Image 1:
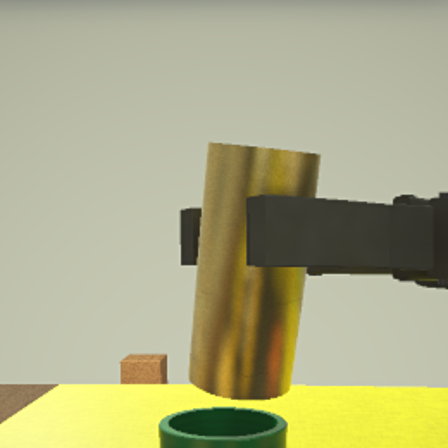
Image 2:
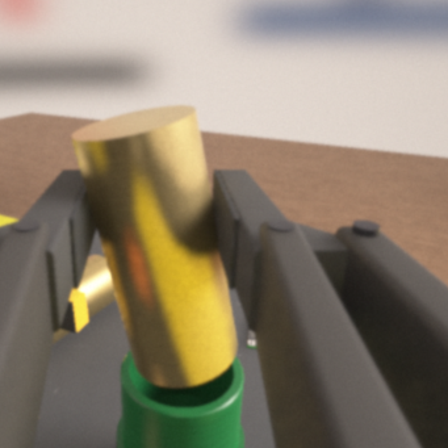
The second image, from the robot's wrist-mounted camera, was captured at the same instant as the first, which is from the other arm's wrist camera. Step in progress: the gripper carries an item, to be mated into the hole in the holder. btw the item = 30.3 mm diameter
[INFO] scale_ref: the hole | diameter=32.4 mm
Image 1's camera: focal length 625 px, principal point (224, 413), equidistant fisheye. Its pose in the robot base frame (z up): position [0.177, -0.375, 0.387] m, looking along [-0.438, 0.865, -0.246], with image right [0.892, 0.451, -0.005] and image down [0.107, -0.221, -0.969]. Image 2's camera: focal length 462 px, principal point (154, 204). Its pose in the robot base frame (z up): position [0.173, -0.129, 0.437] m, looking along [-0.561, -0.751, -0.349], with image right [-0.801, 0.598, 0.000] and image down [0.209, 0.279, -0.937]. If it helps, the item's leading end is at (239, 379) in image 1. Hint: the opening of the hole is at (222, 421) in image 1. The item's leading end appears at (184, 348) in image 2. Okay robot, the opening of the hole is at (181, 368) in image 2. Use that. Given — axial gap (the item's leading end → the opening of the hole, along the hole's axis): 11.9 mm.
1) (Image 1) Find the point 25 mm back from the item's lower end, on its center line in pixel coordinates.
(248, 297)
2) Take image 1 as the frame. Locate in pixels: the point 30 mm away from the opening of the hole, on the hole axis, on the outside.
(222, 319)
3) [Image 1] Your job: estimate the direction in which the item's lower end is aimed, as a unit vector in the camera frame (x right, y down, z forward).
[-0.09, 0.90, 0.42]
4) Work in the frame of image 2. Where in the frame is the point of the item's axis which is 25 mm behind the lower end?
(167, 274)
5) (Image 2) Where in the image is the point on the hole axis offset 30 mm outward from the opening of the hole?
(183, 283)
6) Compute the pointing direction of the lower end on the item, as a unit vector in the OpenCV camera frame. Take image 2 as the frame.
[0.21, 0.92, 0.35]
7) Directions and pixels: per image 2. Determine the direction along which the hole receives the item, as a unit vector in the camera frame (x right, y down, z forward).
[0.00, 0.94, 0.35]
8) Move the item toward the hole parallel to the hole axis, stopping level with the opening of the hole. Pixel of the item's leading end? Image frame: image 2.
(184, 381)
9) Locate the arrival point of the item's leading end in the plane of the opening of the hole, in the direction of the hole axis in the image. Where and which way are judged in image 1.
(239, 418)
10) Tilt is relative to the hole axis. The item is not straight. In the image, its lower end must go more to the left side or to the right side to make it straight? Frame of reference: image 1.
right
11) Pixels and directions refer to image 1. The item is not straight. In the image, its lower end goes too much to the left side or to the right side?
left
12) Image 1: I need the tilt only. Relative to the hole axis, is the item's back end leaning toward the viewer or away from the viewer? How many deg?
11 degrees toward
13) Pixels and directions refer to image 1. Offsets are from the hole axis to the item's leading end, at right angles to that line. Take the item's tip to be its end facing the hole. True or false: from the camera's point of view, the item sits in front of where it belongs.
False
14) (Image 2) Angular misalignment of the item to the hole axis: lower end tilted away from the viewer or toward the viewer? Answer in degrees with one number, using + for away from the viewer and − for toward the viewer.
1
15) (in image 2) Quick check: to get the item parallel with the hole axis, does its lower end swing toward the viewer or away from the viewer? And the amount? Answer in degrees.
1 degree toward
